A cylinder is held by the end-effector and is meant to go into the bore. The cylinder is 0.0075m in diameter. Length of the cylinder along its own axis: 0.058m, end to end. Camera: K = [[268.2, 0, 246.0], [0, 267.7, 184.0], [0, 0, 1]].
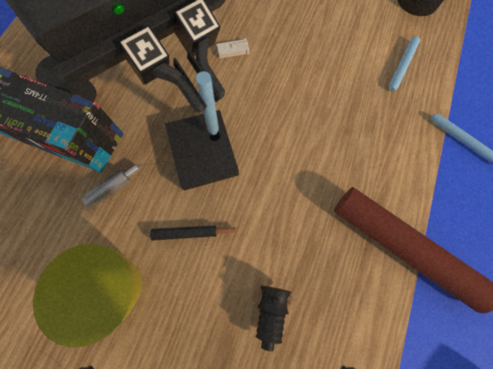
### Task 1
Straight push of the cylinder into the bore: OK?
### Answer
Yes. It's lined up and straight, so slide it straight in.
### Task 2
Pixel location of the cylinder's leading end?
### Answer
(213, 131)
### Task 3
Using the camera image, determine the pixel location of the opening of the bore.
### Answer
(214, 135)
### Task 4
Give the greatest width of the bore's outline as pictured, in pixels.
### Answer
12 px
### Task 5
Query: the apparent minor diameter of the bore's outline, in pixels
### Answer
11 px
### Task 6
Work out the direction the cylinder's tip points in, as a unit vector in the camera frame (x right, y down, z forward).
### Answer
[-0.03, 0.27, 0.96]
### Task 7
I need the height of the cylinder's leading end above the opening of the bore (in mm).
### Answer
6 mm
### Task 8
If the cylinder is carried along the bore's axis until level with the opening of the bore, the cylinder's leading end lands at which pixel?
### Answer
(214, 135)
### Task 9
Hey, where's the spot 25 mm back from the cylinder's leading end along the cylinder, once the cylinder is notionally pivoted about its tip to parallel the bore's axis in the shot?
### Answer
(210, 112)
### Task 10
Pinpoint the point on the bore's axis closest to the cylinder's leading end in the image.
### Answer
(213, 131)
